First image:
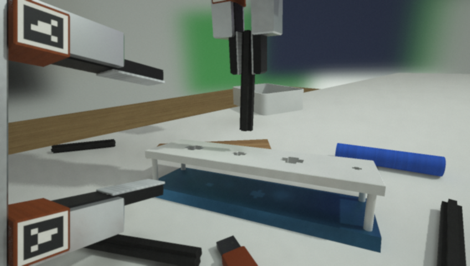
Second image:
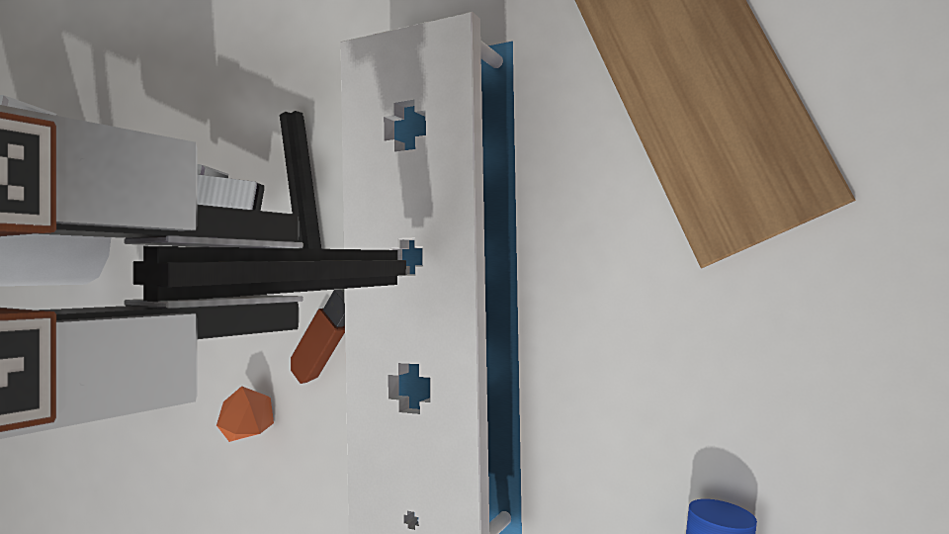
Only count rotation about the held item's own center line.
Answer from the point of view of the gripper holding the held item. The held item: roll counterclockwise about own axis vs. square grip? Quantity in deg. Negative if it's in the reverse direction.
-2

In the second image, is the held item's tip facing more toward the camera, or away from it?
away
